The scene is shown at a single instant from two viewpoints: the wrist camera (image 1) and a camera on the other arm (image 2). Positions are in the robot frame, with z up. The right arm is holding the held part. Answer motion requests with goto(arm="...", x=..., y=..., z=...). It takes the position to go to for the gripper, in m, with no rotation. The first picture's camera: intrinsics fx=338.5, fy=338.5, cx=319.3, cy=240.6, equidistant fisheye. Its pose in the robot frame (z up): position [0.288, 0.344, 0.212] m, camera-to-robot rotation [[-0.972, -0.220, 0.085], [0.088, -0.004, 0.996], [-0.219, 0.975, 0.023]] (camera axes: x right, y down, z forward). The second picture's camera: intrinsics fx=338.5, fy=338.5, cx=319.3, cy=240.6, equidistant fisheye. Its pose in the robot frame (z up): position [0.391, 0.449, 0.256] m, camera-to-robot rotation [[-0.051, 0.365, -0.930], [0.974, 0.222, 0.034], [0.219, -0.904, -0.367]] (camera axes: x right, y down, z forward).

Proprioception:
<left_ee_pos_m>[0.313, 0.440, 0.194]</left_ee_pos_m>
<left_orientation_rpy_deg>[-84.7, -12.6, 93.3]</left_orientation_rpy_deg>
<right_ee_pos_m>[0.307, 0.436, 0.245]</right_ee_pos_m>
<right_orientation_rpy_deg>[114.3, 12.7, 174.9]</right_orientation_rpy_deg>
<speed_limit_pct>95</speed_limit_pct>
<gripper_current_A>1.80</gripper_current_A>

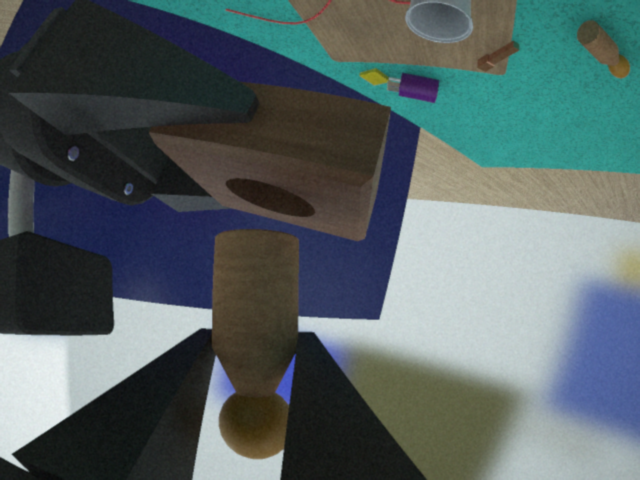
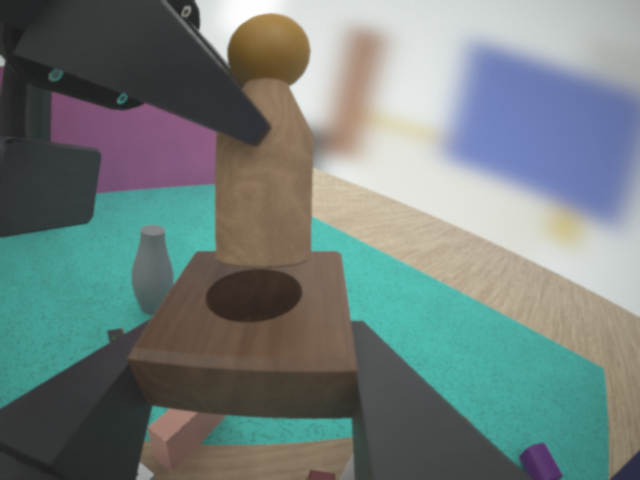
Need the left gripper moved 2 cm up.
goto(arm="left", x=0.313, y=0.440, z=0.214)
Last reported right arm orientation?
[114.3, 12.7, 174.9]
